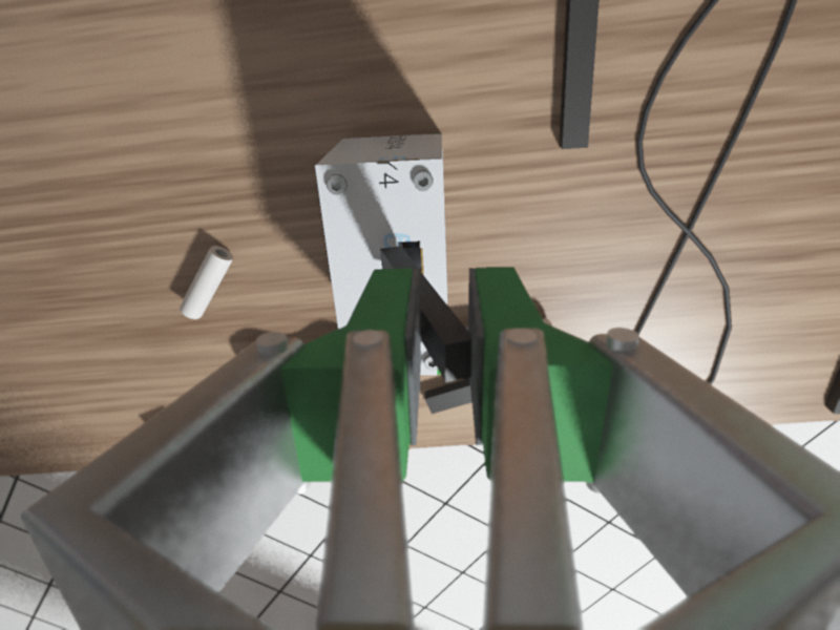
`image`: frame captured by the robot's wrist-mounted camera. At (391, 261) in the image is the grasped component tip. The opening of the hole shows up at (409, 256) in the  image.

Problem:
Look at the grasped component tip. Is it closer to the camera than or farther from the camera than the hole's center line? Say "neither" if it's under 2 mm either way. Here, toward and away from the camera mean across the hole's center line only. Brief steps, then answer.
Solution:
Leading end at (391, 261), hole at (409, 256)
Gap along the axis ≈ 3.0 mm
Pushed straight in, it lands at (392, 257)
Its miss has a component of 4.0 px farther from the camera
Scale that way ≈ 3.1 px/mm
Offset = 4.0 / 3.1 = 1.3 mm
Answer: neither

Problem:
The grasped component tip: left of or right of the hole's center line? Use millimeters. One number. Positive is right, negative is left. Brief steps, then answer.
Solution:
Leading end at (391, 261), hole at (409, 256)
Gap along the axis ≈ 3.0 mm
Pushed straight in, it lands at (392, 257)
Its miss has a component of 16.4 px left
Scale that way ≈ 3.31 px/mm
Offset = 16.4 / 3.31 = 5.0 mm
Answer: -5.0

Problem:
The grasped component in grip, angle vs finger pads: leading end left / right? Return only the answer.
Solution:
Left

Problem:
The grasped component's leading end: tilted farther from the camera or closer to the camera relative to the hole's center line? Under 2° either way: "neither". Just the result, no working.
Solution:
Farther

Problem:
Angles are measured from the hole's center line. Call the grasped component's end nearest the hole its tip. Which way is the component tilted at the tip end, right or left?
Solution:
Left

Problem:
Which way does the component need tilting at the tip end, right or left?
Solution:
Right

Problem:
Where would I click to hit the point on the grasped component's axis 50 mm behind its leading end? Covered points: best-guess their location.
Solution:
(445, 339)

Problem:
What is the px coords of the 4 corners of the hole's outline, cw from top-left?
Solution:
(395, 241), (420, 240), (422, 271), (398, 272)

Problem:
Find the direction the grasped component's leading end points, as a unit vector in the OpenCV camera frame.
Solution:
[-0.28, -0.43, 0.86]
